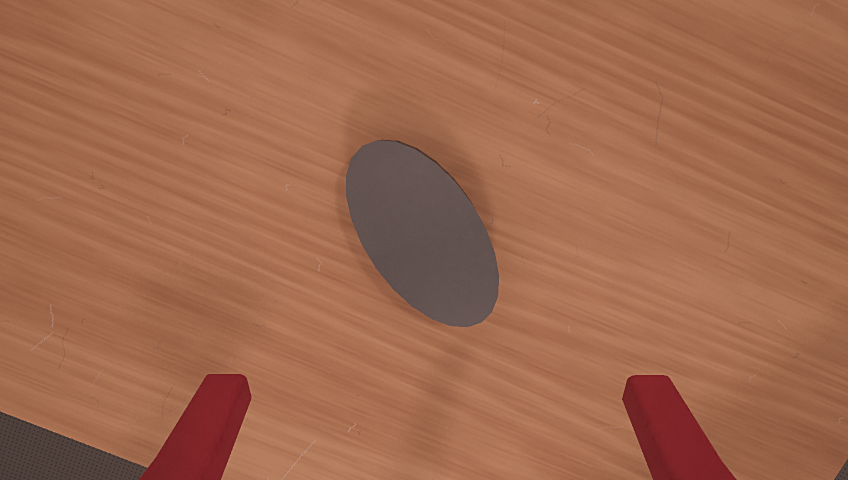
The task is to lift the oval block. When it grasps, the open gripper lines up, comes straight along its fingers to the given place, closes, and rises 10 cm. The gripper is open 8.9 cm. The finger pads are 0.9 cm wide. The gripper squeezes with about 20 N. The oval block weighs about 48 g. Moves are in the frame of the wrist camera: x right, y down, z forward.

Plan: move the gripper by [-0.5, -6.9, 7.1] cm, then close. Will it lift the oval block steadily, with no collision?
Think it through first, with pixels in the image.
Open fingertips: [297, 149] and [537, 148]
Their height above the table: 1.9 cm
Way in: clear.
The fingers overlap it by 0.1 cm from their tips.
They meet a corner or a slope.
That's too steep for friction to hold.
Answer: No

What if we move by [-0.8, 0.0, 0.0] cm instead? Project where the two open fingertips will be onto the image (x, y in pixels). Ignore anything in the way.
[214, 388] and [589, 389]

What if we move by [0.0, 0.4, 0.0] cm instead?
[251, 404] and [626, 406]

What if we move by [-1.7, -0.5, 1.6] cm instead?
[205, 353] and [537, 354]

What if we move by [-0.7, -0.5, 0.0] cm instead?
[221, 366] and [595, 367]

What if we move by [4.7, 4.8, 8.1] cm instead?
[436, 453] and [666, 455]

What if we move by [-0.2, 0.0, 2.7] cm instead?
[273, 362] and [582, 362]
